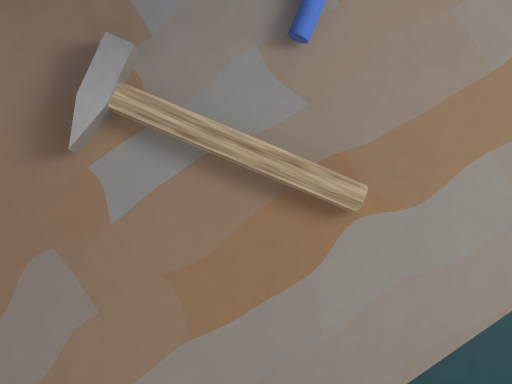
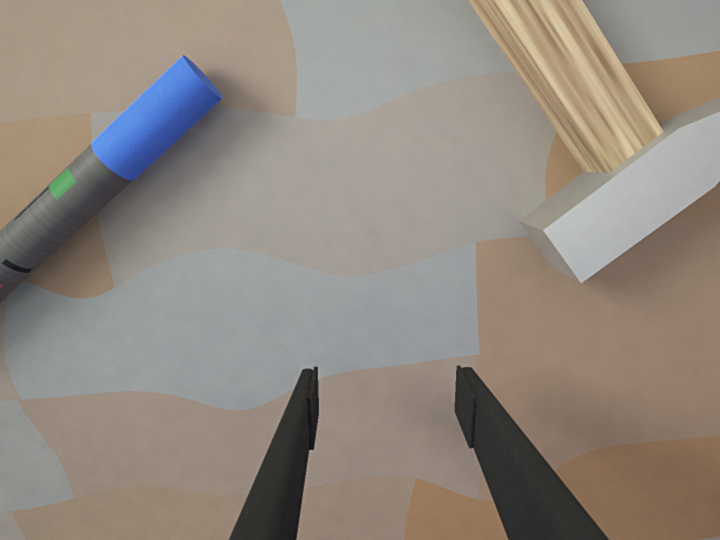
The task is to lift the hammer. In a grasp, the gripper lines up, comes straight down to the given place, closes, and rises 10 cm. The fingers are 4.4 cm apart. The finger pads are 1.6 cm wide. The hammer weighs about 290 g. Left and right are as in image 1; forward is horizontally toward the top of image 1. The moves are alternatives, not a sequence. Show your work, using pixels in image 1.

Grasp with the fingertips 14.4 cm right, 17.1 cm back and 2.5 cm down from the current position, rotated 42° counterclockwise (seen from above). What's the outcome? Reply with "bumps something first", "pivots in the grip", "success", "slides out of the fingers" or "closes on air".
Open fingertips: (356, 223) and (375, 165)
Their height above the table: 0.3 cm
Way in: clear.
The fingers overlap it by 1.4 cm from their tips.
Width at the pads: 1.9 cm
Once gripped, the pads press on it head-on.
Weight: about 290 g
Center of mass: (120, 93), 18.5 cm horizontally from the middle of where it's gripped
That's more twist than the pads can resist.
Answer: pivots in the grip

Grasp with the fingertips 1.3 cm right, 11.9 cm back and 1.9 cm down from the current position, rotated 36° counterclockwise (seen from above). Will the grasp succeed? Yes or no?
Open fingertips: (167, 148) and (195, 93)
Their height above the table: 0.9 cm
Way in: clear.
The fingers overlap it by 0.7 cm from their tips.
Width at the pads: 2.0 cm
Once gripped, the pads press on it head-on.
Weight: about 290 g
Center of mass: (120, 93), 4.8 cm horizontally from the middle of where it's gripped
The pads can hold that.
Answer: Yes

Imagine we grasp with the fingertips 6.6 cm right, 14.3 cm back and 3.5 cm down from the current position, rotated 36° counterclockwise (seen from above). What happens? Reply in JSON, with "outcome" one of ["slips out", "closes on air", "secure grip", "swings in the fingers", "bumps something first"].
Open fingertips: (242, 184) and (268, 131)
Their height above the table: -0.6 cm
Way in: a finger hits the table at (252, 189).
Answer: {"outcome": "bumps something first"}

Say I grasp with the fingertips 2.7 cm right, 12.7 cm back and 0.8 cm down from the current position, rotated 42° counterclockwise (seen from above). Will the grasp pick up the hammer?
Open fingertips: (188, 158) and (210, 98)
Their height above the table: 2.1 cm
Way in: clear.
Between the pads: nothing. They close 0.4 cm short of it.
Answer: No

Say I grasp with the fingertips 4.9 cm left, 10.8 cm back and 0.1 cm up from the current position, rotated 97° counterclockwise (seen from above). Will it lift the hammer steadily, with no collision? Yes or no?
Open fingertips: (69, 73) and (104, 125)
Their height above the table: 2.9 cm
Way in: clear.
Between the pads: nothing. They close 0.7 cm short of it.
Answer: No

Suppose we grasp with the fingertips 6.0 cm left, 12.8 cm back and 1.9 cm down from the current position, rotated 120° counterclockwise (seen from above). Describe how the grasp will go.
Open fingertips: (51, 116) and (103, 148)
Their height above the table: 0.9 cm
Way in: clear.
The fingers overlap it by 1.3 cm from their tips.
Width at the pads: 1.2 cm
Once gripped, the pads press on it about 15° from head-on.
Weight: about 290 g
Center of mass: (120, 93), 4.0 cm horizontally from the middle of where it's gripped
The pads can hold that.
Answer: It's held firmly, and lifts cleanly.
